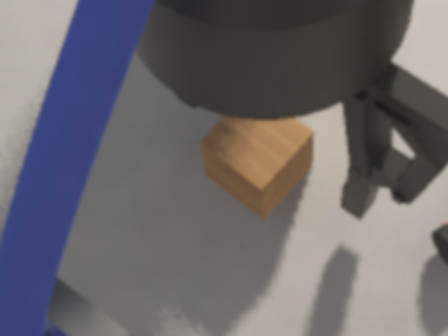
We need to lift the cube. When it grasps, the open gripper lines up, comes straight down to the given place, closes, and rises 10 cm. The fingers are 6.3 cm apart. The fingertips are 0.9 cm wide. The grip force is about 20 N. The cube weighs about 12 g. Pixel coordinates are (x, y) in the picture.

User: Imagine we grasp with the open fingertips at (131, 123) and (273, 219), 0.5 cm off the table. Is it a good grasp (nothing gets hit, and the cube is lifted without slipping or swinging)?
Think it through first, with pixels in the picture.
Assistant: Way in: clear.
The fingers overlap it by 2.2 cm from their tips.
They meet a corner or a slope.
That's too steep for friction to hold.
Answer: No
